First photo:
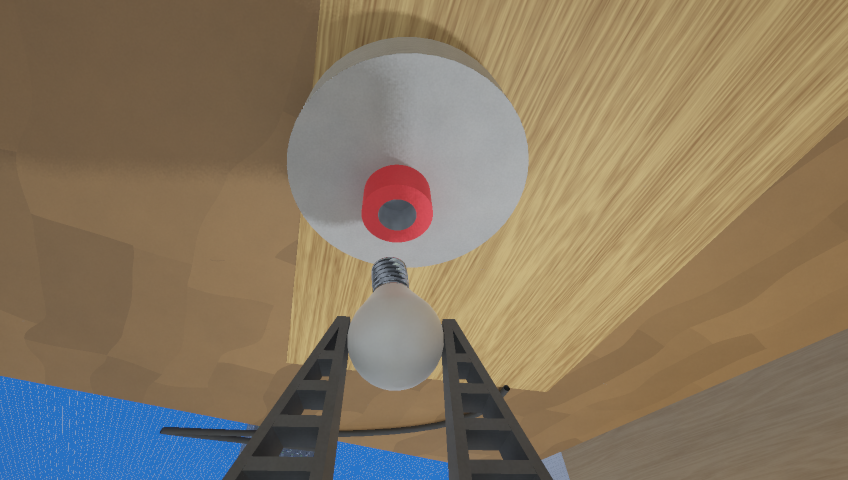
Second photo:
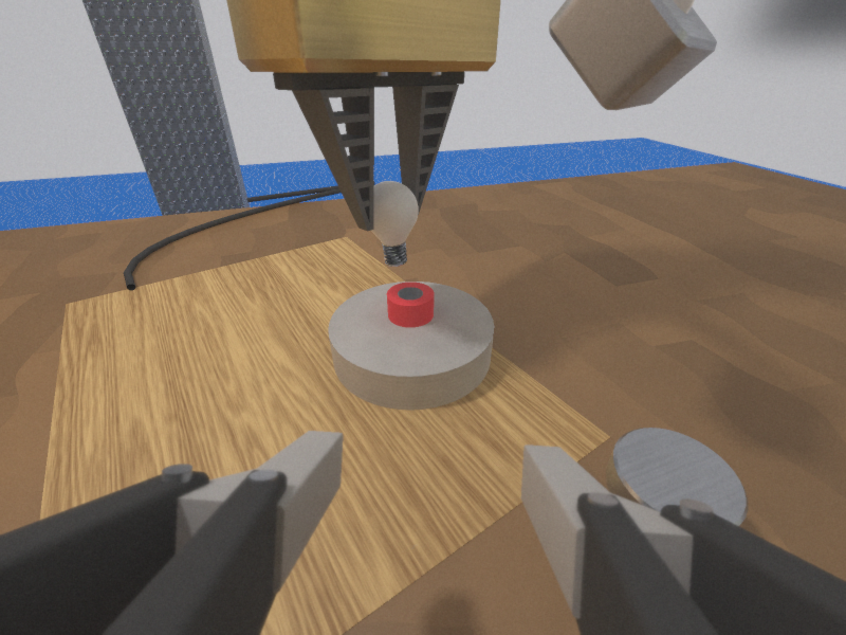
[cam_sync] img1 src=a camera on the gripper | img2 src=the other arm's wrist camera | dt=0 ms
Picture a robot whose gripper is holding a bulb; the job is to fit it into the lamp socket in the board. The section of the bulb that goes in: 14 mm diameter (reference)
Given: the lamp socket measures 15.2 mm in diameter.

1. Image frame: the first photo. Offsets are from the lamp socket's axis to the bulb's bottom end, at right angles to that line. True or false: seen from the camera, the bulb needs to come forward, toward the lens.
True
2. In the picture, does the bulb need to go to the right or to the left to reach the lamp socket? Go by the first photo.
It needs to go to the right.
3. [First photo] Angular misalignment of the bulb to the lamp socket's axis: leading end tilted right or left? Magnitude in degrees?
Left, 5 degrees
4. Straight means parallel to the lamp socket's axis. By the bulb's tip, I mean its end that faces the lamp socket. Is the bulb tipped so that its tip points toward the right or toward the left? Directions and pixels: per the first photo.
Its tip points toward the left.
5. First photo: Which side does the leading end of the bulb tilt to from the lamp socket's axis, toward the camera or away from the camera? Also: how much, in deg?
0 degrees
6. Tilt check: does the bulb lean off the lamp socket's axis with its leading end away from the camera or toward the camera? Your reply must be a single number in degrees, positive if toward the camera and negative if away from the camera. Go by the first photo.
0
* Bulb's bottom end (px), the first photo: (388, 268)
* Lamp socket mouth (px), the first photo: (397, 215)
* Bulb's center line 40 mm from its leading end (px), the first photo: (397, 361)
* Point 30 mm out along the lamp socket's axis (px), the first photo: (397, 269)
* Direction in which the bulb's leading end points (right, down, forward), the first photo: [-0.11, -0.66, 0.74]
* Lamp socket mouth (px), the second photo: (410, 293)
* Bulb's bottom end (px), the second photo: (395, 261)
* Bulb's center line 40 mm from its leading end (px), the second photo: (388, 196)
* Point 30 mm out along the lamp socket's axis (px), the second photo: (409, 246)
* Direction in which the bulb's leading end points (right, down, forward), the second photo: [0.06, 0.79, 0.61]
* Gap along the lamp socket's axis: 0.0150 m
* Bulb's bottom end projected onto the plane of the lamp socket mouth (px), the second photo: (396, 283)
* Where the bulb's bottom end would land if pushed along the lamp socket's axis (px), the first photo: (389, 243)
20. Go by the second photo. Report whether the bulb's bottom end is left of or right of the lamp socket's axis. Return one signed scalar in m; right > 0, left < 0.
-0.0080
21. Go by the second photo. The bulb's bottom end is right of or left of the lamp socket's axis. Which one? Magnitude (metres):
Left, 0.0080 m
